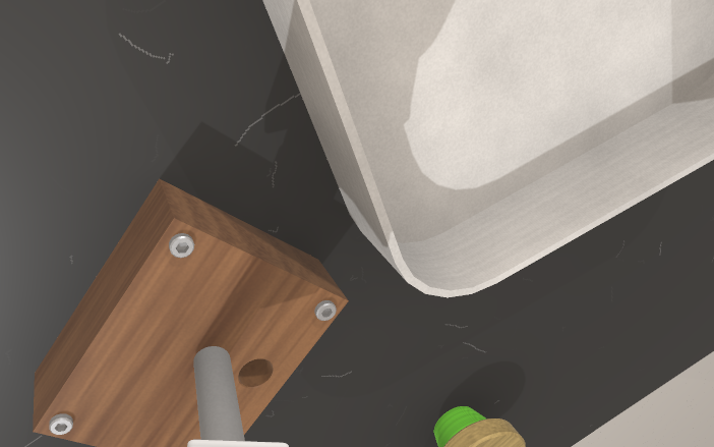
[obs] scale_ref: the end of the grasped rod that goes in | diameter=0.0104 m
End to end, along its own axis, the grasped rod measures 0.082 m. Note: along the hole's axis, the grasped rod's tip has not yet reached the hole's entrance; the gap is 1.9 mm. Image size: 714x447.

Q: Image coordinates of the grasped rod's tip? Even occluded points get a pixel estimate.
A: (211, 358)
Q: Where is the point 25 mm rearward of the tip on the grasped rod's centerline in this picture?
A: (220, 424)
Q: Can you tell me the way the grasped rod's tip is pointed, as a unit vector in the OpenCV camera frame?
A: [-0.17, -0.46, 0.87]
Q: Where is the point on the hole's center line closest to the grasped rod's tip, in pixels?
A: (258, 378)
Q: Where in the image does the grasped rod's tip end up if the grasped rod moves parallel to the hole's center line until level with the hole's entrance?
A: (210, 354)
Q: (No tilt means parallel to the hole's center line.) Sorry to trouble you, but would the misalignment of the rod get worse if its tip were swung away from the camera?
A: Yes
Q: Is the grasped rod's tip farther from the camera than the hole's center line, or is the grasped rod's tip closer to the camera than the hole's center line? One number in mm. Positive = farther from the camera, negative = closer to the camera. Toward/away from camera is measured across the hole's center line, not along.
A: -14.4
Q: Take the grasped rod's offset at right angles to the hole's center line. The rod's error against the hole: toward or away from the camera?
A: Toward
